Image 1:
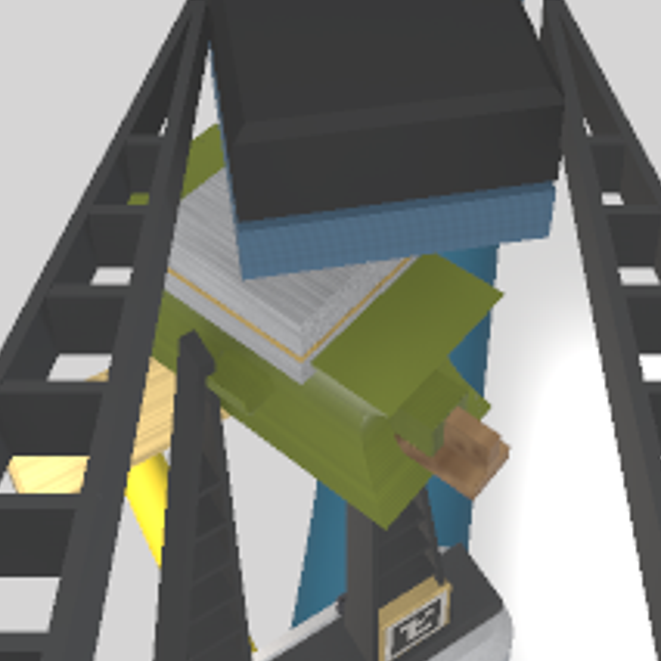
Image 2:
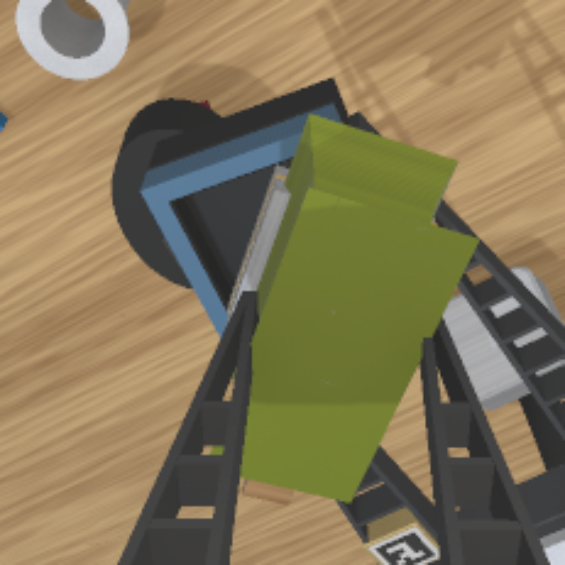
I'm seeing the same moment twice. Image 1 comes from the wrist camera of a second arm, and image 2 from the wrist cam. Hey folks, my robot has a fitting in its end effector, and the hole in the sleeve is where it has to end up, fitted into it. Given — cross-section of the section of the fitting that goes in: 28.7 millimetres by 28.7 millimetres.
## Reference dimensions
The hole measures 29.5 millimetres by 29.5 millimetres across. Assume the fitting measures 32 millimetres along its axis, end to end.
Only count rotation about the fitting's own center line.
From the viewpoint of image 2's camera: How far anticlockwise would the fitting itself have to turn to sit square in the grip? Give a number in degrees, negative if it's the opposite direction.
19

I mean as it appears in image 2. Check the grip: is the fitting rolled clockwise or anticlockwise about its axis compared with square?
clockwise

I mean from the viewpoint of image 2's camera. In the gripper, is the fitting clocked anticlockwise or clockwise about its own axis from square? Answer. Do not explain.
clockwise

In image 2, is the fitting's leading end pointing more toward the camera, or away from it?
away
